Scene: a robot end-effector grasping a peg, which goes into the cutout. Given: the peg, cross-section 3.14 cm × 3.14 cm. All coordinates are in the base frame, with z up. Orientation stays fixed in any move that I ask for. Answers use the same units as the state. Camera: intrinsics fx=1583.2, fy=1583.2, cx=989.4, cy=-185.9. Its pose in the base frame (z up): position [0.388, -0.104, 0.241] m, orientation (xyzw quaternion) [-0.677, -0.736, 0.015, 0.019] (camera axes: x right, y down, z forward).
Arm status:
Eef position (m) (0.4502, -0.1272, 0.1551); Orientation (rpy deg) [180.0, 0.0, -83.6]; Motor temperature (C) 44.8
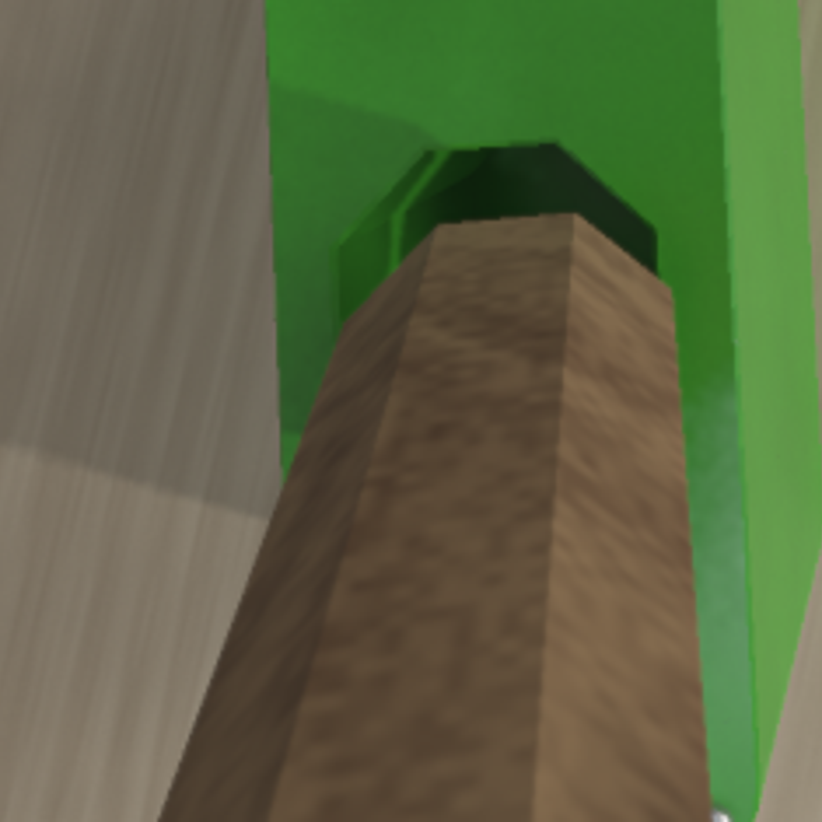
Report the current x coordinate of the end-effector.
0.4502 m
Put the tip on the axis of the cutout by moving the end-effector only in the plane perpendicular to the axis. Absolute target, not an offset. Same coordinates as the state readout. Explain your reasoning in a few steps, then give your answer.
Now at (0.4502, -0.1272, 0.1551)
Move by (-0.0031, -0.0052, 0.0000)
x: 0.4502 - 0.0031 = 0.4471
y: -0.1272 - 0.0052 = -0.1324
z: 0.1551 + 0.0000 = 0.1551
Final answer: (0.4471, -0.1324, 0.1551)
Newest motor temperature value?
44.8 C
